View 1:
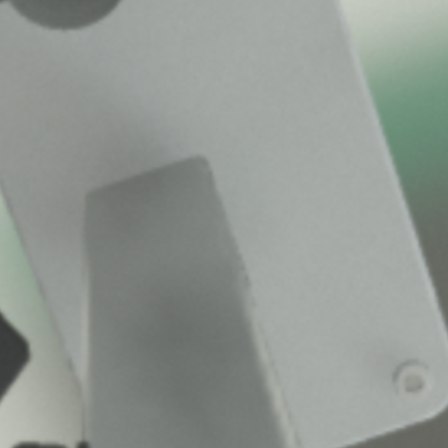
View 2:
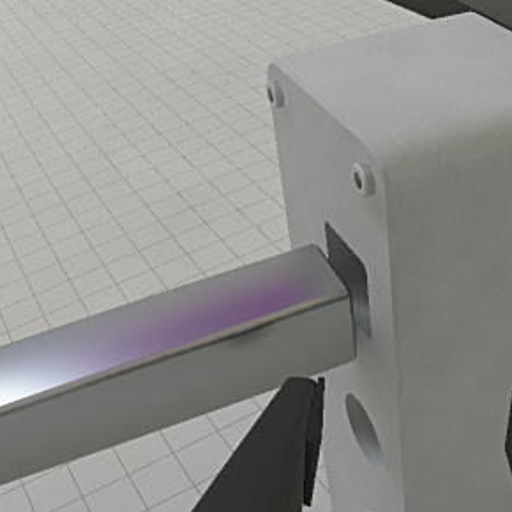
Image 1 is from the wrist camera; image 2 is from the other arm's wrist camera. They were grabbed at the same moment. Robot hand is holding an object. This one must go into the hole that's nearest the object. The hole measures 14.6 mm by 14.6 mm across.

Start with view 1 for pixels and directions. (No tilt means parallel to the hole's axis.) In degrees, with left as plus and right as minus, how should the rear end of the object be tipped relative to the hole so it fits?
+2°
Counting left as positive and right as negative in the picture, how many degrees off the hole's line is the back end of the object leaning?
-2°
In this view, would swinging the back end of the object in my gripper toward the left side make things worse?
No
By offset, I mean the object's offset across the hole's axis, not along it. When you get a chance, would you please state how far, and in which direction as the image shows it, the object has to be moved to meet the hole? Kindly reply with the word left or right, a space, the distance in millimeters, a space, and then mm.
right 0.7 mm
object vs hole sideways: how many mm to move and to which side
0.7 mm, right
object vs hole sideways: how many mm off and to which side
0.7 mm, left
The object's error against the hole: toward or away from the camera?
Toward
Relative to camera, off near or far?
Near
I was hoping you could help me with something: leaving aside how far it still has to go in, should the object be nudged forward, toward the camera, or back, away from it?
back
